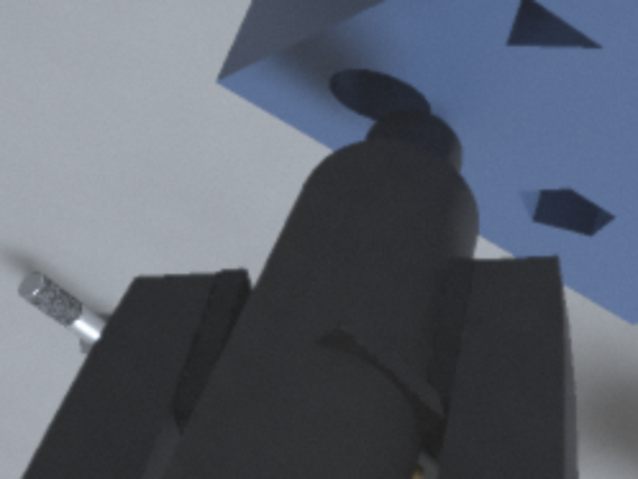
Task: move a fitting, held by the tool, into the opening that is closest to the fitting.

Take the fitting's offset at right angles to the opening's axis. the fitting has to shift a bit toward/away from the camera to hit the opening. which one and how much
toward, 3 mm
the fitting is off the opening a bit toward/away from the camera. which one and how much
away, 3 mm
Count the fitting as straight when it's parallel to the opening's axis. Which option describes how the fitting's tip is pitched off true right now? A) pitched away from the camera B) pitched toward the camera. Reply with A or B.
A
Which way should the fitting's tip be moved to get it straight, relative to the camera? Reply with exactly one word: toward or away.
toward
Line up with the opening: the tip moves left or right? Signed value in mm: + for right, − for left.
-5
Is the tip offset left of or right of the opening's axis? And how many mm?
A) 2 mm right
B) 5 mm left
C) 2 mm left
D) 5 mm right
D
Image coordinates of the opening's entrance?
(380, 97)
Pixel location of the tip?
(413, 151)
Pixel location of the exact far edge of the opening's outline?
(372, 119)
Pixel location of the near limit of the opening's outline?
(387, 74)
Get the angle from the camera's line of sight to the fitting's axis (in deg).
30.4
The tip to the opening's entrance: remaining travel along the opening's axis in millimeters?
3 mm
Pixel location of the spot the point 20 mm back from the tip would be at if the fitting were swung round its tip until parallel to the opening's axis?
(348, 337)
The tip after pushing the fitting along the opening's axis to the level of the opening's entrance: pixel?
(422, 127)
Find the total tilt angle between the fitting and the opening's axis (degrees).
34.3
